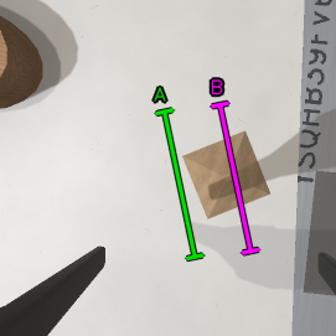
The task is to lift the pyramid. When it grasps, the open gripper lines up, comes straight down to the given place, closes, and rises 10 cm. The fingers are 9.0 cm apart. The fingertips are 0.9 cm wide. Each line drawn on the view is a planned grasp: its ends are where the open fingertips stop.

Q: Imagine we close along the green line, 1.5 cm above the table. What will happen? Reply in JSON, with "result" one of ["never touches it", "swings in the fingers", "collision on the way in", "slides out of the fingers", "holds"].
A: {"result": "never touches it"}
